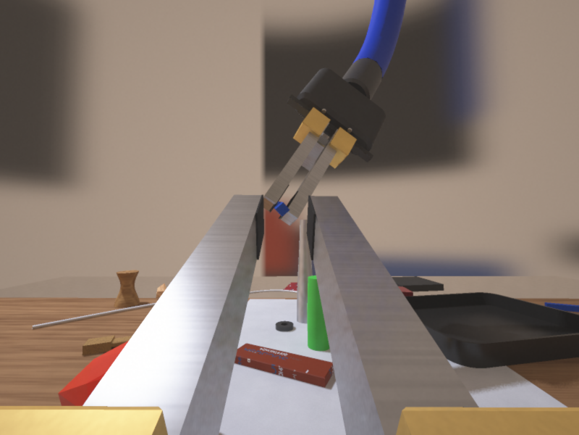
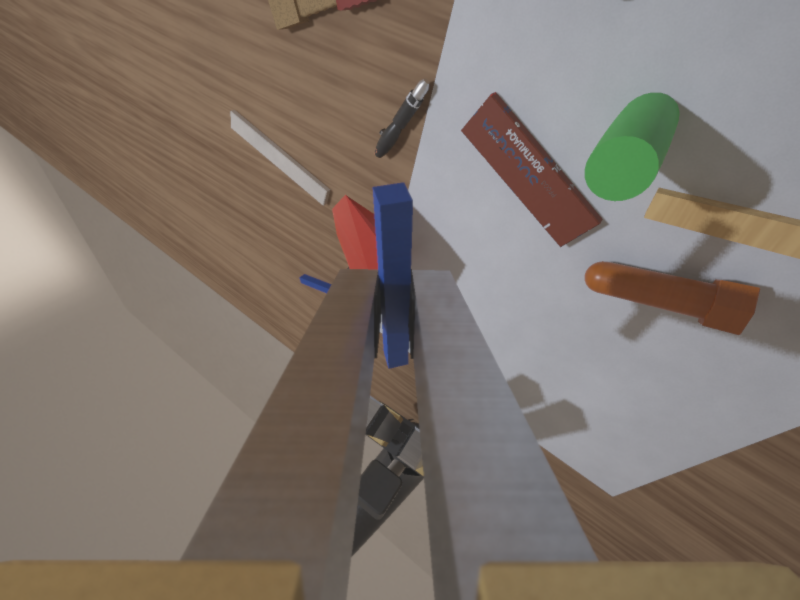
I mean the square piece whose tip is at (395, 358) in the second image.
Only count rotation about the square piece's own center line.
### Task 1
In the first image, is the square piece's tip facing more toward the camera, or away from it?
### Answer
toward
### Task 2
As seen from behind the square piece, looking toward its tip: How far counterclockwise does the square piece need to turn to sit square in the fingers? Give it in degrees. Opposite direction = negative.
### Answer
-15
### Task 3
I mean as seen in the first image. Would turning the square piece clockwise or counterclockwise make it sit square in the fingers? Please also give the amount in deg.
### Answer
counterclockwise, 15°
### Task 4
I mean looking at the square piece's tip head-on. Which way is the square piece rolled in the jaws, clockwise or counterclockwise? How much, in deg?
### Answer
clockwise, 15°
